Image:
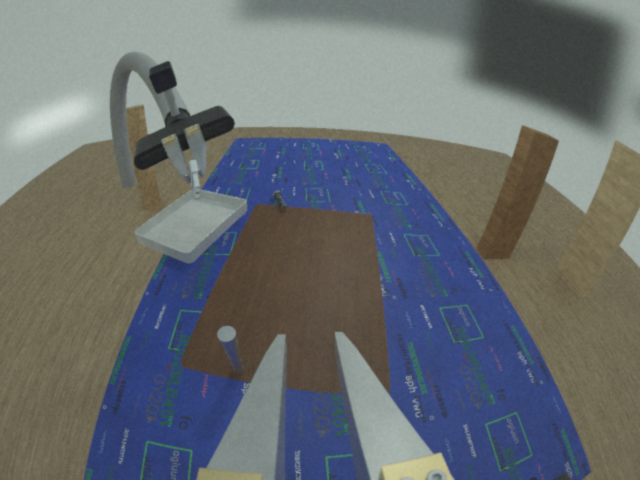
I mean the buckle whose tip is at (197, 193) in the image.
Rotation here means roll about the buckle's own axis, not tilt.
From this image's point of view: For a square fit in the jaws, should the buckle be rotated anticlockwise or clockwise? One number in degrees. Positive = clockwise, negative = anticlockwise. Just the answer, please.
-18
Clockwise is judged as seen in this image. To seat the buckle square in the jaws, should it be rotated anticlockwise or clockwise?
anticlockwise
